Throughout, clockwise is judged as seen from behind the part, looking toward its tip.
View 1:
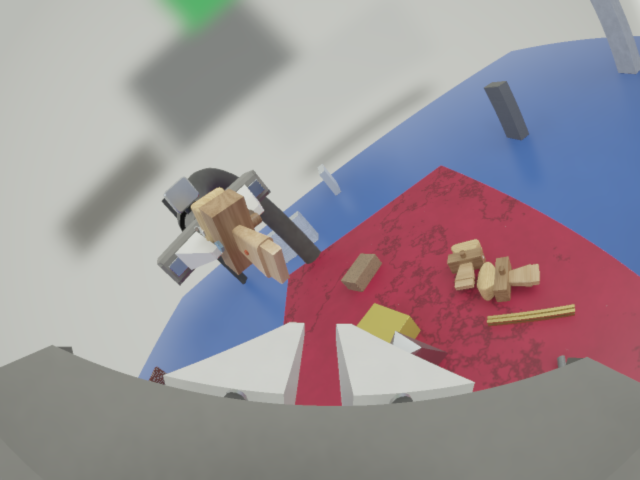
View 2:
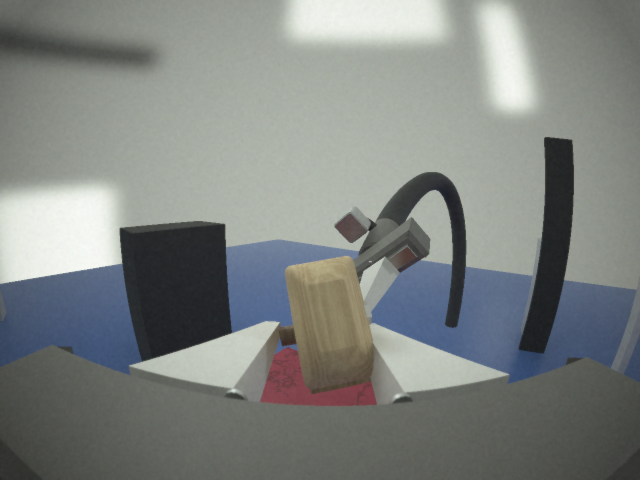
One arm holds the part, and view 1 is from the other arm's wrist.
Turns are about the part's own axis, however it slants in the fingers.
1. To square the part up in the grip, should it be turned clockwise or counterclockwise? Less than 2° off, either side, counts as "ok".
Clockwise

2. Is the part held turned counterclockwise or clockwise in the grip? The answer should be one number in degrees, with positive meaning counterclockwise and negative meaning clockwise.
12
